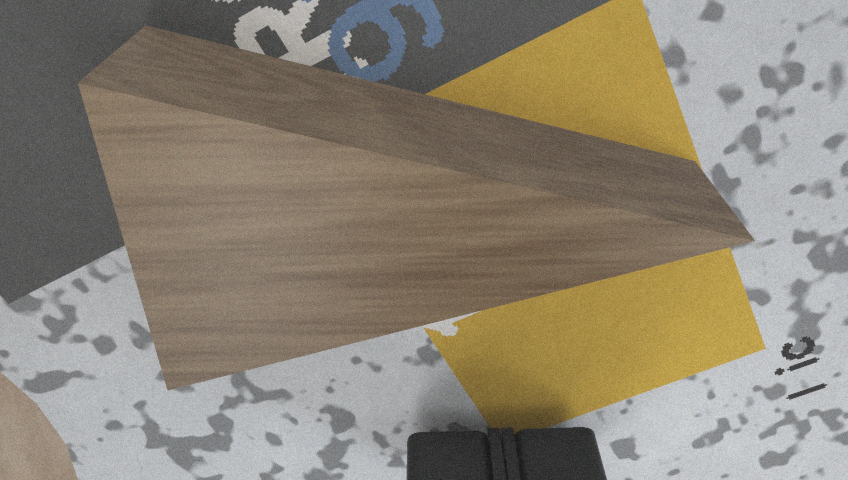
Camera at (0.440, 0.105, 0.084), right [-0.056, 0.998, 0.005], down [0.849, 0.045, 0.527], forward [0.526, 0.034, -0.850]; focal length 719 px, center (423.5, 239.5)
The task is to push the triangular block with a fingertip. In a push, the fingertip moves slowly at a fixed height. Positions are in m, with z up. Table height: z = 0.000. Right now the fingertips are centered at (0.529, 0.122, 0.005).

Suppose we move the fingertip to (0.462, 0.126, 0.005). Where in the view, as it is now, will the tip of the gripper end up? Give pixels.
(605, 42)

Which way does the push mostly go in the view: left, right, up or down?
up

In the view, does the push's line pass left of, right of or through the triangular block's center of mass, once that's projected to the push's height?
Right of it

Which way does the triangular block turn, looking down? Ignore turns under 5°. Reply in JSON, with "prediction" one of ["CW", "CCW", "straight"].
{"prediction": "CCW"}
